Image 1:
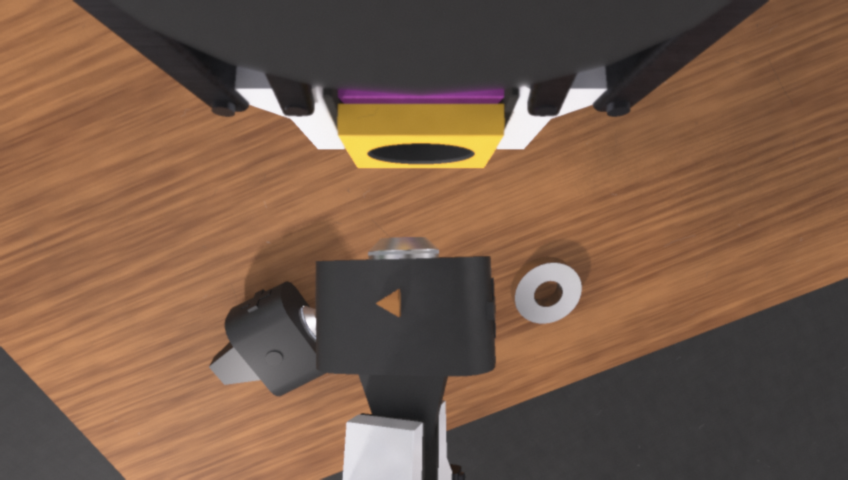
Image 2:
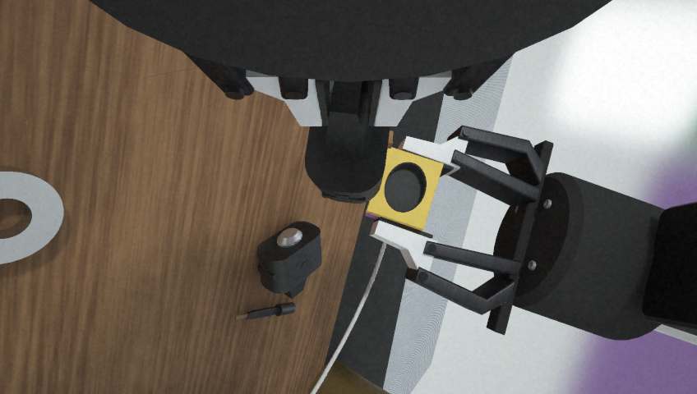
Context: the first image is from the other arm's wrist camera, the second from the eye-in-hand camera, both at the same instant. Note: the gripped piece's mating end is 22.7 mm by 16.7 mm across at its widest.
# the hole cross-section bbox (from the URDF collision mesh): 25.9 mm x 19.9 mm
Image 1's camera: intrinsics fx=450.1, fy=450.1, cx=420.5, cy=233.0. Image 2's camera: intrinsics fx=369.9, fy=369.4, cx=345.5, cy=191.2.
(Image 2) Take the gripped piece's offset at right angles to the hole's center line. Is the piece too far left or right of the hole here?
left
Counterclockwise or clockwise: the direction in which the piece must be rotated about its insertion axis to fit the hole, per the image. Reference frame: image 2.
clockwise
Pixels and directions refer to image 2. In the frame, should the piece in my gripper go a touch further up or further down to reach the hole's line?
down
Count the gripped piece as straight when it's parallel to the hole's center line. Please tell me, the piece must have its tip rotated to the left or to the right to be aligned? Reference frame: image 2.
To the left.
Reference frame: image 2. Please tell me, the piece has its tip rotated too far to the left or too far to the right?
Too far to the right.
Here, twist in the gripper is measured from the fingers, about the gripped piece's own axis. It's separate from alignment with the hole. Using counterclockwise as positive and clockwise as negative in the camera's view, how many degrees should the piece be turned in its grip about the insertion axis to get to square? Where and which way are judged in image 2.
+8°
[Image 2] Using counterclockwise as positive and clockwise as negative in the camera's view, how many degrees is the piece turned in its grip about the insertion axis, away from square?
-8°
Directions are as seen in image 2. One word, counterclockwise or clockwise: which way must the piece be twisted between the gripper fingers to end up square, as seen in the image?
counterclockwise
